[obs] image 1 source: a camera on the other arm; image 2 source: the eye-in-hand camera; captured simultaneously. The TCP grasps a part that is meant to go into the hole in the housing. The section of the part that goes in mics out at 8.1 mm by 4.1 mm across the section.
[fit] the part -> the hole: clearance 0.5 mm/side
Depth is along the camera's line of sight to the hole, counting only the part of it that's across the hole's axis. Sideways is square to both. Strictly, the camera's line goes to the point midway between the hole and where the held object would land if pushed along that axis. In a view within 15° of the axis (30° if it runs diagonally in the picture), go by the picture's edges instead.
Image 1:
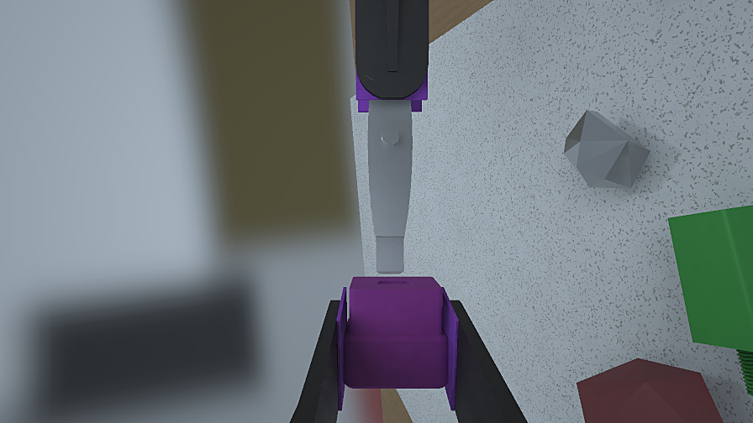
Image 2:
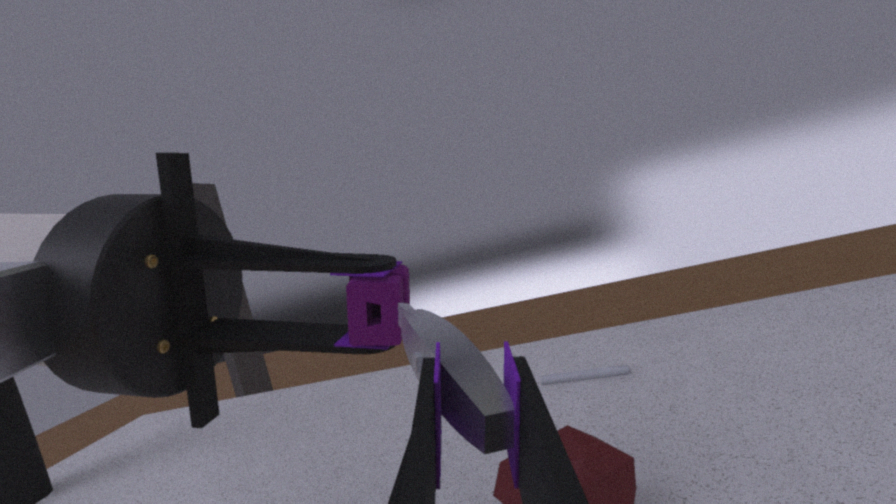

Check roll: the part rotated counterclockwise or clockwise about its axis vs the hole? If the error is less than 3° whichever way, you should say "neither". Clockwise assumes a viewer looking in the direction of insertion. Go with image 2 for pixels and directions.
neither
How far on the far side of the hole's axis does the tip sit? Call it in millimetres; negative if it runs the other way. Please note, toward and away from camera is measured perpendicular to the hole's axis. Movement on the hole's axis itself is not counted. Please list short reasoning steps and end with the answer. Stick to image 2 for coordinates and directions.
Image 2: tip at [403, 312], hole at [374, 314]
Image 1: tip at [389, 272], hole at [394, 282]
Let g be the gap along the axis, d the offset away from image 2's camera, and s the offset to the right in image 2
s ≈ 9.5 mm
In image 2 it looks -4.9 mm out along the axis: 0.35 g + 0.93 d - 0.08 s = -4.9
In image 1 it looks 2.7 mm out along the axis: 0.98 g - 0.06 d + 0.17 s = 2.7
Solving: g = 0.8 mm, d = -4.8 mm
Final answer: -4.8
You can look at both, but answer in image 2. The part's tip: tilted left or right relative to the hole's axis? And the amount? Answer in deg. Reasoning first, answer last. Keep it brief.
Tip at [403, 312]
50 mm back along its center line: [452, 372]
If it were straight, that would be at [385, 376]
The difference has a component of 62.0 px right
At about 4.02 px/mm, that's 62.0 / 4.02 = 15.4 mm
Its tail end leans asin(15.4 / 50) = 18° that way, so its tip points left
Final answer: Left, 18°
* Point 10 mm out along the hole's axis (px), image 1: [394, 244]
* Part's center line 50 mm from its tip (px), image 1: [389, 123]
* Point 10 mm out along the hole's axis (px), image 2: [369, 324]
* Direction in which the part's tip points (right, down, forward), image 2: [-0.33, -0.19, 0.93]
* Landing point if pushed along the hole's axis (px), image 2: [404, 312]
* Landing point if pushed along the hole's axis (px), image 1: [389, 275]
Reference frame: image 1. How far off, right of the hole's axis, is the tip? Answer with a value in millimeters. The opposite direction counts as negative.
-1.2
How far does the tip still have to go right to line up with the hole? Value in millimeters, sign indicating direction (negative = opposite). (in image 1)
1.2
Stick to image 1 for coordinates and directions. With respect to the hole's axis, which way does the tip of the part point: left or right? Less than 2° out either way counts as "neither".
neither
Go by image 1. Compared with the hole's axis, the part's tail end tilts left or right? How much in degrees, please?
0°
